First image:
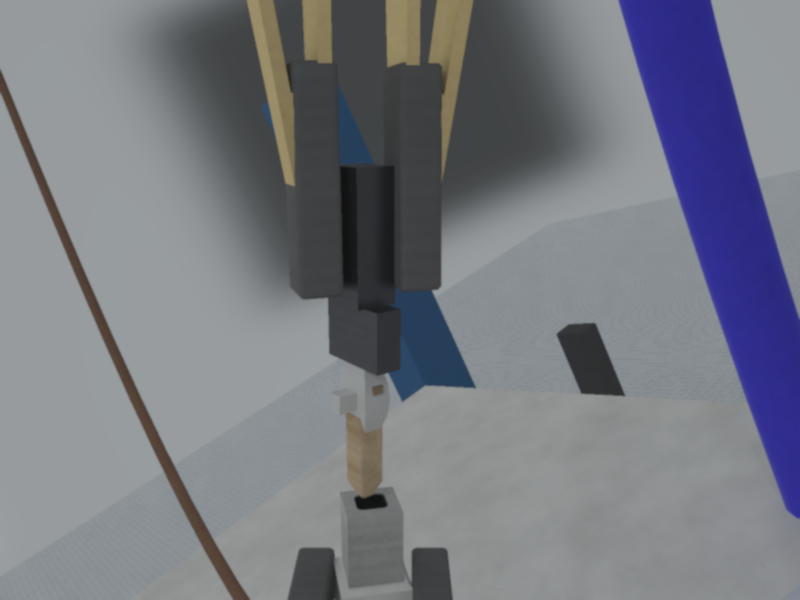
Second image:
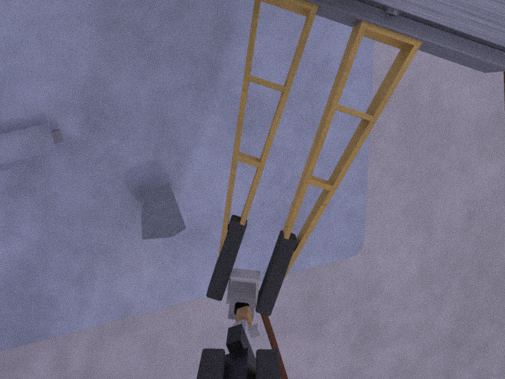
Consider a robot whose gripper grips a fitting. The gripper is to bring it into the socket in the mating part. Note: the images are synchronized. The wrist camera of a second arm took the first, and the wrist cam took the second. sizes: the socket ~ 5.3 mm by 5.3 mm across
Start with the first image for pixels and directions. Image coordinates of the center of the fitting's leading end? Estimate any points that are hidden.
(364, 493)
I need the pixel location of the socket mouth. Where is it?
(370, 501)
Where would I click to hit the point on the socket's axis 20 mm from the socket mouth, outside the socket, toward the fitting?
(368, 395)
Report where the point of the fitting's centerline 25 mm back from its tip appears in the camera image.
(363, 359)
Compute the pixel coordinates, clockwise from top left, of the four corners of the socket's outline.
(354, 496), (382, 493), (388, 507), (358, 510)
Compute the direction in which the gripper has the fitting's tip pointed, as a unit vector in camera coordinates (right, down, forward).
[0.00, 0.97, 0.24]
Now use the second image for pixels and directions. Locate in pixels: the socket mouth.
(241, 309)
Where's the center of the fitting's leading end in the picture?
(244, 309)
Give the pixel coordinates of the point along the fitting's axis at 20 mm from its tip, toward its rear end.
(242, 336)
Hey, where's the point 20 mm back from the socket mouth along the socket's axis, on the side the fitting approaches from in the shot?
(239, 337)
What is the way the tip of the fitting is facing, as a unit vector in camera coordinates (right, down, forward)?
[0.02, -0.21, 0.98]
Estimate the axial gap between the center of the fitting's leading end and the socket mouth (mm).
2.2
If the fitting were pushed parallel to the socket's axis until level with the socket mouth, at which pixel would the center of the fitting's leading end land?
(244, 306)
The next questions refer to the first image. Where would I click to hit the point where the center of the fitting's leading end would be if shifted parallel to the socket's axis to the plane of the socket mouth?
(365, 504)
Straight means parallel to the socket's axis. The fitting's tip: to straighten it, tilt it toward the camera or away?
Toward, by 2°.
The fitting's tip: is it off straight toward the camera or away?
Away, by 2°.
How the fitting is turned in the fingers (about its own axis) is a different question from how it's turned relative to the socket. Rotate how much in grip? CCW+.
-20°
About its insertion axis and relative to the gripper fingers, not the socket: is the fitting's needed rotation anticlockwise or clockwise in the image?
clockwise
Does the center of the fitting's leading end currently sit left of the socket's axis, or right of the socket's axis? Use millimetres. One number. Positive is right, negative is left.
-1.0
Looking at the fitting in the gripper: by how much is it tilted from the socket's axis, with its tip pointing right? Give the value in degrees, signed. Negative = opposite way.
-1
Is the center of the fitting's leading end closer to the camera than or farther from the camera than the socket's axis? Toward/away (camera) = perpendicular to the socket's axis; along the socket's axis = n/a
closer
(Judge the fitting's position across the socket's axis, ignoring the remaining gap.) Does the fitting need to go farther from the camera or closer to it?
Farther from the camera, by 1.2 mm.
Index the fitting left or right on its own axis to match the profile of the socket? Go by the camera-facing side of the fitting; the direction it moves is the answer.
left
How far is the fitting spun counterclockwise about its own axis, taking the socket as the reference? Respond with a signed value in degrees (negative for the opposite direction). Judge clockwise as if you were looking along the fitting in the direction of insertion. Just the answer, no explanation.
+26
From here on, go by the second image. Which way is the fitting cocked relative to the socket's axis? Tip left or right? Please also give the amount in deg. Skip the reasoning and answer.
0°
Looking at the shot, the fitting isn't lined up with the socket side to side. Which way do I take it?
Left
